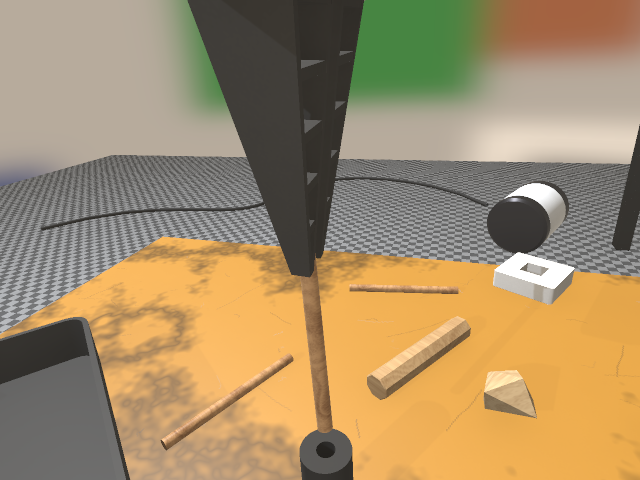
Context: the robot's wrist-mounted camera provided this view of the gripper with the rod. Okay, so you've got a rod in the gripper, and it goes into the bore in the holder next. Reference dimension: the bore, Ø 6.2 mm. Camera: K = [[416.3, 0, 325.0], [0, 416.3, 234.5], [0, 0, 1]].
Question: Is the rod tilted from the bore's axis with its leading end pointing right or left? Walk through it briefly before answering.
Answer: Leading end at [325, 427]
50 mm back along its center line: [309, 278]
If it were straight, that would be at [315, 286]
The difference has a component of 6.3 px left
At about 3.7 px/mm, that's 6.3 / 3.7 = 1.7 mm
Its back end leans asin(1.7 / 50) = 2° that way, so its leading end points right
Answer: Right
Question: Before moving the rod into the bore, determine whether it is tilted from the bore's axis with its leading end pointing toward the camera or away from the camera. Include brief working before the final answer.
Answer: If it were straight, the rod would be seen about 43° from end-on
It's seen about 49° from end-on
Its back end leans 49 - 43 = 6° away from the camera, so its leading end points toward the camera
Answer: Toward
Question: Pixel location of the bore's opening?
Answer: [325, 449]
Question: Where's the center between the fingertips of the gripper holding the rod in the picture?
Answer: [308, 263]
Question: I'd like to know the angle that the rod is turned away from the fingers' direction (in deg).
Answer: 11°
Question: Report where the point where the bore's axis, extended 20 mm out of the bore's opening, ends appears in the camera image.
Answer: [322, 401]
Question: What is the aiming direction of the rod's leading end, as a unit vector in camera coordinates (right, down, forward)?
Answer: [0.09, 0.95, 0.29]
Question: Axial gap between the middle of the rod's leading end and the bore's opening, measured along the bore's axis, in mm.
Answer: 9.7 mm
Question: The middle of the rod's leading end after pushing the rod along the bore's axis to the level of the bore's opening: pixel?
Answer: [326, 449]
